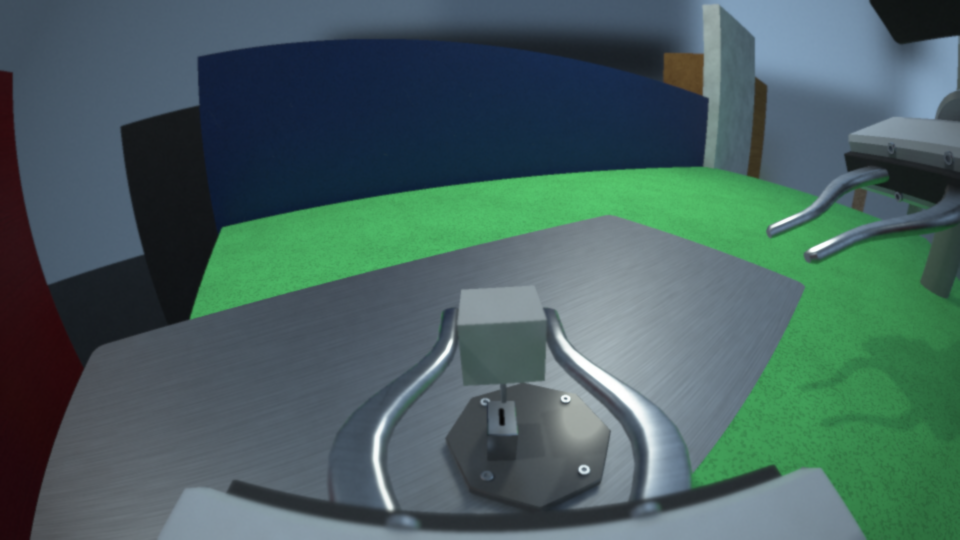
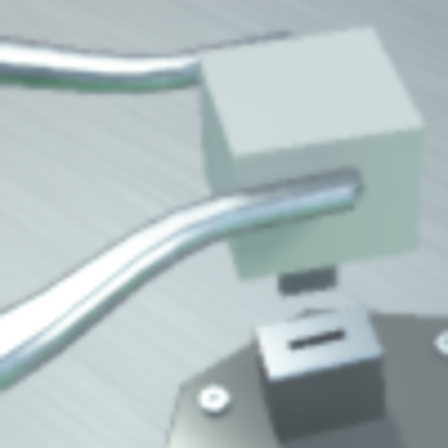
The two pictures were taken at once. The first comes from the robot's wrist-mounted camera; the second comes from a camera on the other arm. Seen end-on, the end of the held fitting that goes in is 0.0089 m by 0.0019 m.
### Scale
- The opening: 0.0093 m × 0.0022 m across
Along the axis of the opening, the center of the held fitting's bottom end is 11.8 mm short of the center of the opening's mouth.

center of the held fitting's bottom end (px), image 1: [503, 395]
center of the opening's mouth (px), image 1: [501, 416]
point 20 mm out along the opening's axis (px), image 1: [503, 376]
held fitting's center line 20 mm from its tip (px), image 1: [501, 348]
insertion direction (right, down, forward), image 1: [0.01, 0.91, 0.41]
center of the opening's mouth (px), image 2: [317, 340]
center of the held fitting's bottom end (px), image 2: [308, 288]
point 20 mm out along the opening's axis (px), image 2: [308, 247]
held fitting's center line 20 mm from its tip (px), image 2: [307, 182]
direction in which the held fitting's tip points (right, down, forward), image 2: [0.00, 0.69, 0.72]
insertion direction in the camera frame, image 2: [0.05, 0.64, 0.77]
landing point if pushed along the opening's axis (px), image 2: [313, 341]
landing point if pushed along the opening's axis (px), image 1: [502, 418]

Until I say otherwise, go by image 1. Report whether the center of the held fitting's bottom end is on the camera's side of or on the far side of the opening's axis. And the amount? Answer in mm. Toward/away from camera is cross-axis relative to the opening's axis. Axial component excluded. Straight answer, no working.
0.6 mm to the camera's side

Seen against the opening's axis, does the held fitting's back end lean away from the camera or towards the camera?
away

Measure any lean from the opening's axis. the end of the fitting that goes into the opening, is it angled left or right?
right

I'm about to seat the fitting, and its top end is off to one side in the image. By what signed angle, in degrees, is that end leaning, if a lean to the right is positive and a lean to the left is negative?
-3°
